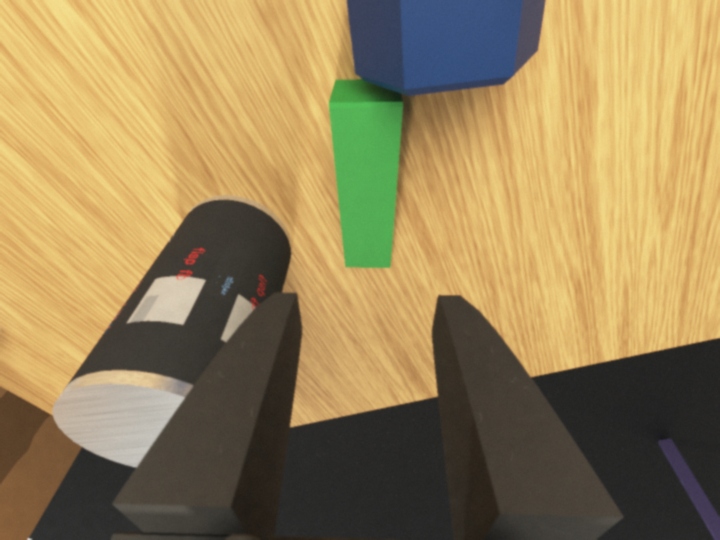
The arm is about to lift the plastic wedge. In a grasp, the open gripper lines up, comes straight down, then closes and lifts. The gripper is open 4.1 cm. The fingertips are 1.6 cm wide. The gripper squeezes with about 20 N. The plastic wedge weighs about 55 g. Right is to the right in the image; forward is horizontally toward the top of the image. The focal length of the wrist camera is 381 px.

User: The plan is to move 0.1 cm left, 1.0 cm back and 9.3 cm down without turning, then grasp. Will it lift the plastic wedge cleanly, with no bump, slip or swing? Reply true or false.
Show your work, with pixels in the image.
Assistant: Open fingertips: (326, 193) and (407, 193)
Their height above the table: 1.5 cm
Way in: clear.
The fingers overlap it by 0.8 cm from their tips.
Width at the pads: 2.8 cm
Once gripped, the pads press on it head-on.
Weight: about 55 g
Center of mass: (366, 170), 1.1 cm horizontally from the middle of where it's gripped
The pads can hold that.
Answer: true

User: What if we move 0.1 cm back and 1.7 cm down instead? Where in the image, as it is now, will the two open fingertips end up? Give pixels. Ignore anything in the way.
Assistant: (307, 277) and (427, 279)

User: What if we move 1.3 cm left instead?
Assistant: (257, 310) and (391, 312)

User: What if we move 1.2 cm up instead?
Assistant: (293, 342) and (439, 345)

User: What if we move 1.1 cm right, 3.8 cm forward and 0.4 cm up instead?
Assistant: (327, 211) and (503, 213)

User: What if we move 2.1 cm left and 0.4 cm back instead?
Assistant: (234, 318) and (365, 321)

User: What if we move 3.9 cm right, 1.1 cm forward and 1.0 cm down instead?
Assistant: (427, 264) and (562, 266)

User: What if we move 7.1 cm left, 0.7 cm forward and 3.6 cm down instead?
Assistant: (121, 224) and (230, 226)

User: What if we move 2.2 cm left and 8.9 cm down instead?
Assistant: (280, 178) and (365, 179)
